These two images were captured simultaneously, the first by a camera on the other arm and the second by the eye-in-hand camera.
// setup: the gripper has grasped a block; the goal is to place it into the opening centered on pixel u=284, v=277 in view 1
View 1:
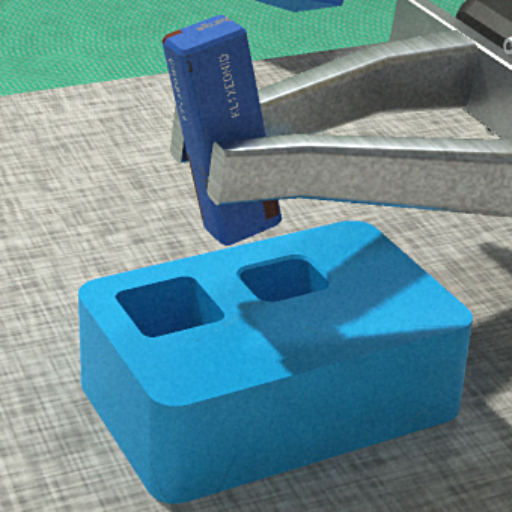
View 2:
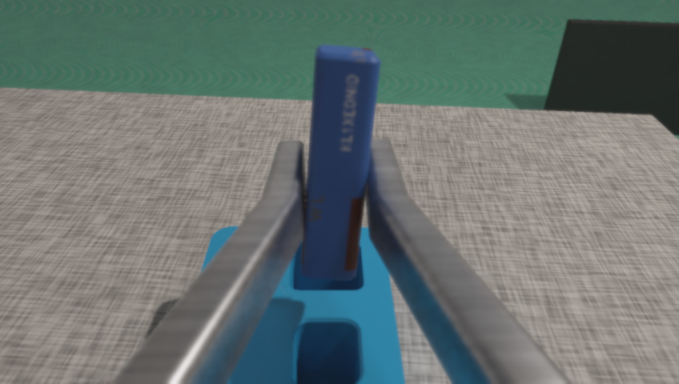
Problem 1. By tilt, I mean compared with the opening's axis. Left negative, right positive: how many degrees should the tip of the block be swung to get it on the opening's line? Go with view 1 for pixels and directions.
-11.9°

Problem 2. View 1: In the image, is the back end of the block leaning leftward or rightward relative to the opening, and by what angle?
Leftward, 11.9°

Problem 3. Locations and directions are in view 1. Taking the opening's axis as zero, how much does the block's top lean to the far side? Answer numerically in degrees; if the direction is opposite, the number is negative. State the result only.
-2.0

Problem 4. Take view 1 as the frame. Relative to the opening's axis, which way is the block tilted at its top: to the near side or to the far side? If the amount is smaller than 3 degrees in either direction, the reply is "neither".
neither

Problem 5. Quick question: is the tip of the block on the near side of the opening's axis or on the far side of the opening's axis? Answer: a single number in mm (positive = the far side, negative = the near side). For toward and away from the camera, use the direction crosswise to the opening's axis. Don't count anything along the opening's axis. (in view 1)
-5.8

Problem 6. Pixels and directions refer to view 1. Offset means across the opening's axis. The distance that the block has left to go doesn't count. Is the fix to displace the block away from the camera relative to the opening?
Yes

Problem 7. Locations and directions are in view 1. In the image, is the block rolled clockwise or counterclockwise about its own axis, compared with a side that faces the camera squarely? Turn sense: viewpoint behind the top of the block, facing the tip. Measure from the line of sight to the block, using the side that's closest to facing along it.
counterclockwise

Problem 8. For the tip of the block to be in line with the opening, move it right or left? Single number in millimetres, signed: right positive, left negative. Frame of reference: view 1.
+10.7

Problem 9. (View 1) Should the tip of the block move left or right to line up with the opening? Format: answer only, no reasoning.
right

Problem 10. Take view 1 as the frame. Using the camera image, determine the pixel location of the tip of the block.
(243, 225)

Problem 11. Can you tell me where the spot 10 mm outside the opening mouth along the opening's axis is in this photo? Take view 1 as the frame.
(286, 243)

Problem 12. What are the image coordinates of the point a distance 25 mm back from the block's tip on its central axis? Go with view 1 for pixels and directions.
(224, 136)

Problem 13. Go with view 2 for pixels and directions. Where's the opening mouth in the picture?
(326, 350)

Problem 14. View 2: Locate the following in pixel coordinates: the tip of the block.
(327, 263)

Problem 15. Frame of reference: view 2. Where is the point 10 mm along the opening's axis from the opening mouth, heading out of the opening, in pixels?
(326, 322)

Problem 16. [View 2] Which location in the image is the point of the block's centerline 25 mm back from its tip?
(336, 169)

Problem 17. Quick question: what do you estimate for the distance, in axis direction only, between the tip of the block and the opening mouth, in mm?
17.9

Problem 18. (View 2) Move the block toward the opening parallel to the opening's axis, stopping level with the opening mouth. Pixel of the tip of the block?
(327, 313)

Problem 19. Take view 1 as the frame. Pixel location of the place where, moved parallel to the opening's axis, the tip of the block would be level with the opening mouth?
(240, 287)

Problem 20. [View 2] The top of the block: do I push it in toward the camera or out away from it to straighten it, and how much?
In toward the camera, 11.4 degrees
